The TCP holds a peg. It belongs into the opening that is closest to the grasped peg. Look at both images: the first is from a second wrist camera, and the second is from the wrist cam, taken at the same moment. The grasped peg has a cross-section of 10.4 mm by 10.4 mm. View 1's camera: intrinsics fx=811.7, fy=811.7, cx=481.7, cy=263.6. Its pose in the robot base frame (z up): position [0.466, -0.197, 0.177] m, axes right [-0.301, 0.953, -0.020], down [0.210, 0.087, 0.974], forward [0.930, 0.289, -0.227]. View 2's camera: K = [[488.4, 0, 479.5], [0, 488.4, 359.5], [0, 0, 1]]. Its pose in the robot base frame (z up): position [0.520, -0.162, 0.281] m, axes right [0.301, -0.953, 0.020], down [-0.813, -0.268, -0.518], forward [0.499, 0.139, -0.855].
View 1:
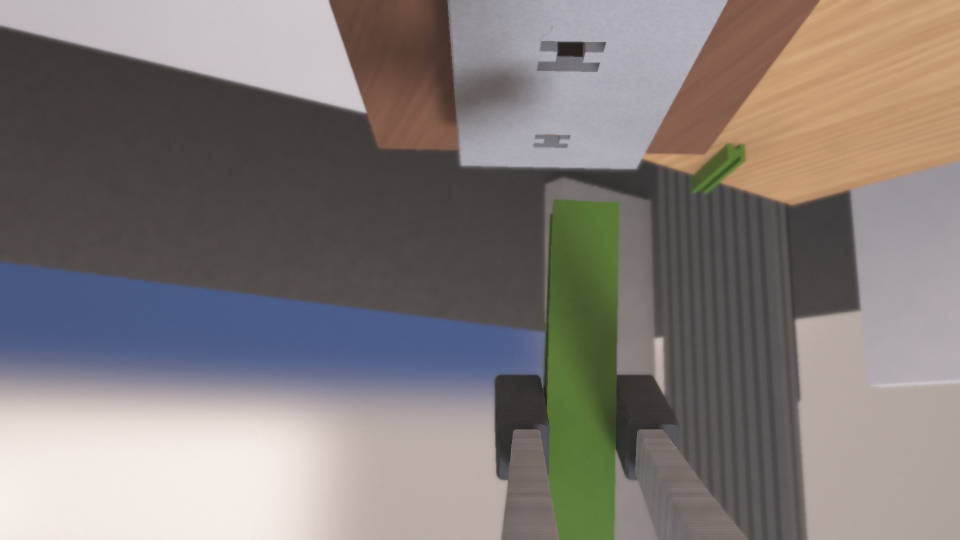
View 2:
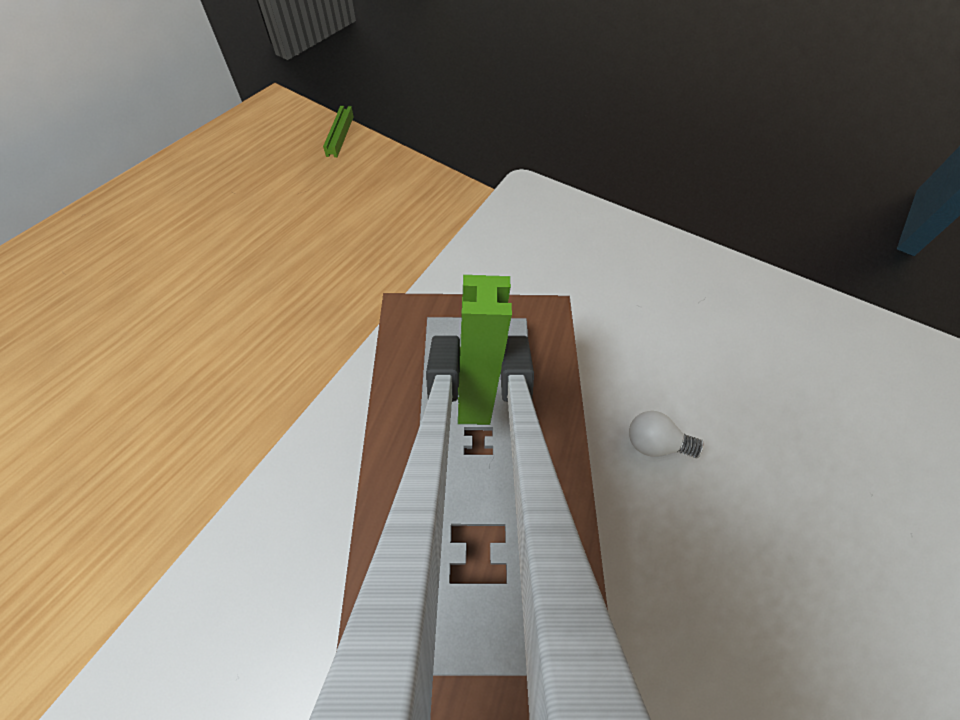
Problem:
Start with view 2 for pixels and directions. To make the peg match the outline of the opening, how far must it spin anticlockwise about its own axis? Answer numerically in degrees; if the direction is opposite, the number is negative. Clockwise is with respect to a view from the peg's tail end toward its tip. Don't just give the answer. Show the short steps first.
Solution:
Across its tip, its midline runs from (457, 409) to (490, 409)
Matched to the opening, that would run from (457, 409) to (490, 409)
So it's rolled about 0°
=> 0
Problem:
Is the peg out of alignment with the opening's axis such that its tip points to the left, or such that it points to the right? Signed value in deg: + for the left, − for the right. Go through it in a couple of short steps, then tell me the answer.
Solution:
Tip at (474, 409)
50 mm back along its center line: (483, 322)
If it were straight, that would be at (476, 317)
The difference has a component of 7.8 px to the right
At about 4.27 px/mm, that's 7.8 / 4.27 = 1.8 mm
Its tail end leans asin(1.8 / 50) = 2° that way, so its tip points to the left
=> 2
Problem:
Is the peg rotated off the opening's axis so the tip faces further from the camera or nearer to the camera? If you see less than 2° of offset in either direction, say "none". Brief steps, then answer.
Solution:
If it were straight, the peg would be seen about 25° from end-on
It's seen about 24° from end-on
Its tail end leans 25 - 24 = 1° nearer to the camera, so its tip points further from the camera
=> none
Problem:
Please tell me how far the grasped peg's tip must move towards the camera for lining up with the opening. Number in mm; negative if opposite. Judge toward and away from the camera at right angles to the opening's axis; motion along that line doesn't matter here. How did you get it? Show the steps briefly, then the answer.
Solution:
View 2: tip at (474, 409), opening at (478, 440)
View 1: tip at (582, 211), opening at (570, 57)
Let g be the gap along the axis, d the offset away from view 2's camera, and s the offset to the right in view 2
s ≈ -1.9 mm
In view 2 it looks 9.9 mm out along the axis: 0.37 g + 0.93 d + 0.01 s = 9.9
In view 1 it looks 24.9 mm out along the axis: 0.89 g + 0.46 d - 0.06 s = 24.9
Solving: g = 28.1 mm, d = -0.5 mm
=> -0.5
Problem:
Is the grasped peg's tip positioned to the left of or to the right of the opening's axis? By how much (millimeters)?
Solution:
1.9 mm left
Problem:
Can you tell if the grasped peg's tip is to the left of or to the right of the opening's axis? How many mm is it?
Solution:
1.9 mm left
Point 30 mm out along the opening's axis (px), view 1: (571, 221)
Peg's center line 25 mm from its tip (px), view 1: (578, 360)
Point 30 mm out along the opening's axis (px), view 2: (480, 405)
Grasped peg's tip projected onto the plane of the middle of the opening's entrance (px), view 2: (473, 442)
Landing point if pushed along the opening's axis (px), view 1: (581, 55)
